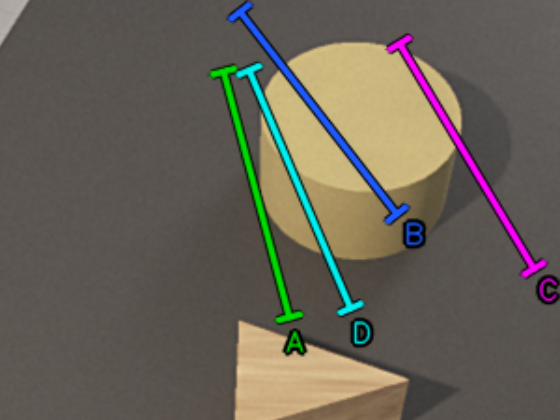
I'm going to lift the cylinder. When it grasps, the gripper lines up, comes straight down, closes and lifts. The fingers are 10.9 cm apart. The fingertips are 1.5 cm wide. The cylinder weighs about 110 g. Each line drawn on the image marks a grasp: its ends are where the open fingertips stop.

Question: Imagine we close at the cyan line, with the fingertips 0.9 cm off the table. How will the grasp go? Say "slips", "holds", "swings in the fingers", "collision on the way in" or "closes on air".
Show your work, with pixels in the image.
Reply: Open fingertips: (249, 70) and (350, 308)
Way in: clear.
The fingers overlap it by 2.8 cm from their tips.
Width at the pads: 6.0 cm
Once gripped, the pads press on it about 15° from head-on.
Weight: about 110 g
Center of mass: (356, 149), 2.2 cm horizontally from the middle of where it's gripped
The pads can hold that.
Answer: holds
